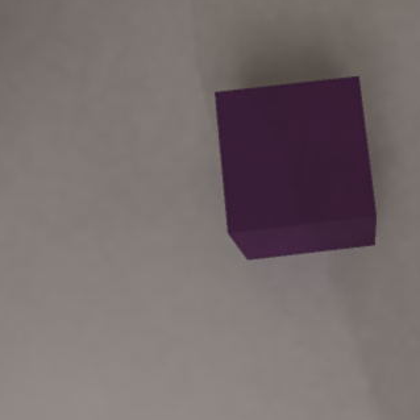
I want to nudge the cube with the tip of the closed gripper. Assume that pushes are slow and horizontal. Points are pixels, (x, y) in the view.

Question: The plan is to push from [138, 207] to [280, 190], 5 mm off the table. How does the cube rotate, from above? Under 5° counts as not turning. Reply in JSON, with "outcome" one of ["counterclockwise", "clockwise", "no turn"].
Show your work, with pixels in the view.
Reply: In the view, it goes mostly right.
The center of mass is at [300, 173]. Projected to the push's height, it's at [303, 188].
The push's line passes through the center of mass.
Pushing right, through the center of mass, slides it with almost no turn.
Answer: {"outcome": "no turn"}
